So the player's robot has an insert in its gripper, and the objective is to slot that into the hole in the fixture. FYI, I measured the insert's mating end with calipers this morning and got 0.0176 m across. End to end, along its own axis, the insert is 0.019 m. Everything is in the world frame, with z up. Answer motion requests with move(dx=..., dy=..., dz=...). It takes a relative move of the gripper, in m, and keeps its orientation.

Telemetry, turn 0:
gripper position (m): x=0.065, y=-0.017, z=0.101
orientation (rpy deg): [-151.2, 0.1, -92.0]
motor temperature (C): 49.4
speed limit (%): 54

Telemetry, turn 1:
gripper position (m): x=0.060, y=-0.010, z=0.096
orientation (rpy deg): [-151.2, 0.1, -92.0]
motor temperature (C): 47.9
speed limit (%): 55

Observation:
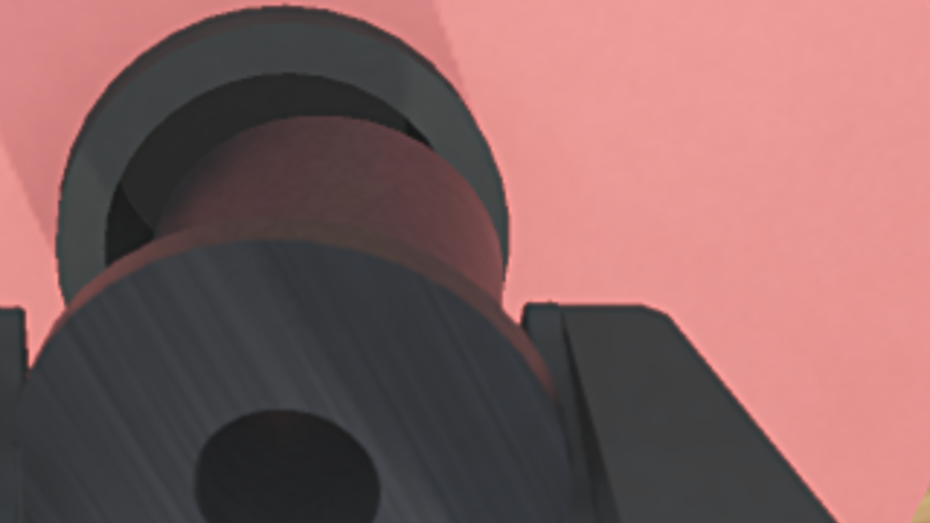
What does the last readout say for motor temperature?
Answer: 47.9 C

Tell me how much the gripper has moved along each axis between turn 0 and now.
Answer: x=-0.005, y=0.007, z=-0.005

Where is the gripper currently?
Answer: x=0.060, y=-0.010, z=0.096

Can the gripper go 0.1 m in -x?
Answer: move(dx=-0.100, dy=0.000, dz=0.000)
